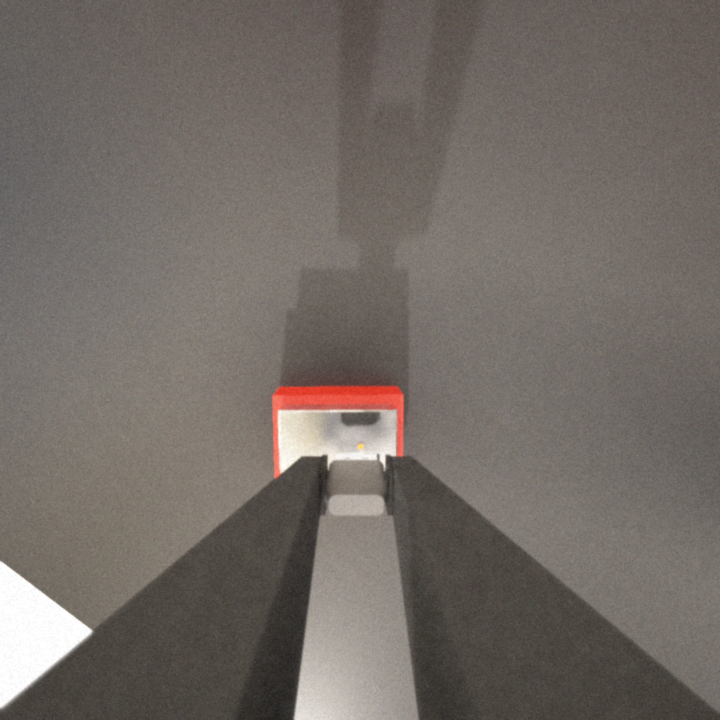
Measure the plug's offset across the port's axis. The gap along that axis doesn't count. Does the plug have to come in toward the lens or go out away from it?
out
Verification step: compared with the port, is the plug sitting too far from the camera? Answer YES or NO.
NO
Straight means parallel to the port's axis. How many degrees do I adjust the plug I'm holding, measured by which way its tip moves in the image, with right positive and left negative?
-2°
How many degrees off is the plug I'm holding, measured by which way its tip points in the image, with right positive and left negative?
2°
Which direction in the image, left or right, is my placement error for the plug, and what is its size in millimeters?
Left, 1.5 mm
